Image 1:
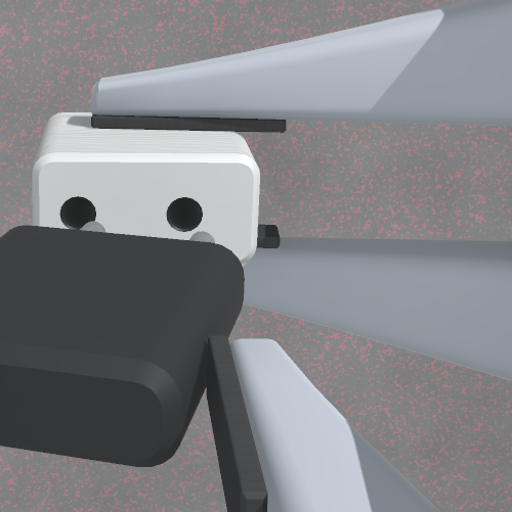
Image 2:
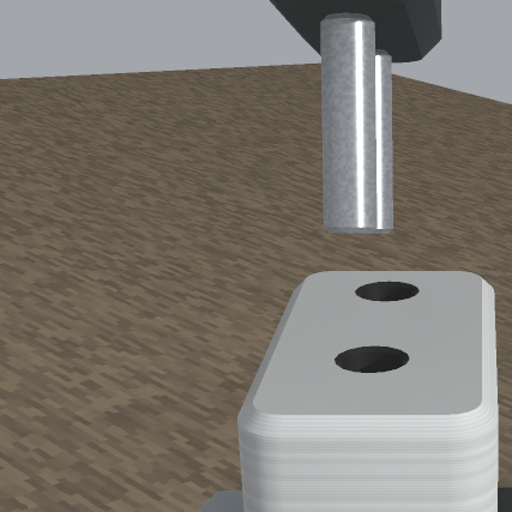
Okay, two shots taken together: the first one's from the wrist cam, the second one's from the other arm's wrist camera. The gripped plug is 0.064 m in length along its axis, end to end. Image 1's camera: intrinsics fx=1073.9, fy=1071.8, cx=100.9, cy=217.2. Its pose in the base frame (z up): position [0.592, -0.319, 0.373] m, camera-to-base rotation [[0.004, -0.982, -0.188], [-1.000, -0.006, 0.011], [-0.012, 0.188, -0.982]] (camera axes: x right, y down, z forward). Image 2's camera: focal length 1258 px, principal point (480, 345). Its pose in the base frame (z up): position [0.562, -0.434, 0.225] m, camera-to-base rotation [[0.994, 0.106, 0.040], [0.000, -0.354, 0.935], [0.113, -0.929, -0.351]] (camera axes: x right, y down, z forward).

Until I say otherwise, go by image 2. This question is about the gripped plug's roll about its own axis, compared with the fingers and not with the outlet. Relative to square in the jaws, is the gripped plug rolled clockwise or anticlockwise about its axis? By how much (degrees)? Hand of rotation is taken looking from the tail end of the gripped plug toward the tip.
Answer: 0 degrees
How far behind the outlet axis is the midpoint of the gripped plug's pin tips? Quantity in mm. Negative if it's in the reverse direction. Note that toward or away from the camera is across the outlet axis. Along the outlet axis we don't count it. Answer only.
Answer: -3
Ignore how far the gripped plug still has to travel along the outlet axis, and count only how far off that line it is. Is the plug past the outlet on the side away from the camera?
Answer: No
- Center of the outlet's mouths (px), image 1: (131, 214)
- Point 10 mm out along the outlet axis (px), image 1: (132, 231)
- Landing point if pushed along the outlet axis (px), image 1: (146, 220)
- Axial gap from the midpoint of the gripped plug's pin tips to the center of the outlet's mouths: 9 mm
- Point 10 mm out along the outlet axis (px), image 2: (377, 219)
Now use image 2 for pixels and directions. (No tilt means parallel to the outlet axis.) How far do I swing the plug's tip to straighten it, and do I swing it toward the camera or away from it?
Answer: 16°, away from the camera
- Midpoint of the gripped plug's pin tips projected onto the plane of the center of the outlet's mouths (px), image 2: (364, 332)
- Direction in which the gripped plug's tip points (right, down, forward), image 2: [0.00, 1.00, 0.09]
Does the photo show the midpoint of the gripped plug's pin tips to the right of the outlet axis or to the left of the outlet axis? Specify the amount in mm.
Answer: Left, 1 mm
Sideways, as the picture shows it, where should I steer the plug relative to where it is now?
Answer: Further right
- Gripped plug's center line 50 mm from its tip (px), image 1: (52, 356)
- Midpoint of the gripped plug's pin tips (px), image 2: (361, 233)
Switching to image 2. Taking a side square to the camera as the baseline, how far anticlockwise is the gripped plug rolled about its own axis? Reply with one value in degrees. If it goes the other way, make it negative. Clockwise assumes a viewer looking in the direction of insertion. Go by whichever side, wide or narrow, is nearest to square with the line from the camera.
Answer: -5
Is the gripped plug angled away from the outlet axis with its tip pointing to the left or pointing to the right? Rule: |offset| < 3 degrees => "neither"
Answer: neither
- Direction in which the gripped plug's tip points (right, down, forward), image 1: [0.29, -0.29, 0.91]
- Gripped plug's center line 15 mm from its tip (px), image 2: (359, 63)
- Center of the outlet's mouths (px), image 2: (380, 322)
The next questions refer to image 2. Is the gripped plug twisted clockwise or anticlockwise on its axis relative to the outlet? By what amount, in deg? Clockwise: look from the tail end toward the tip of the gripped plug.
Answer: 0 degrees
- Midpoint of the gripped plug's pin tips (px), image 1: (148, 237)
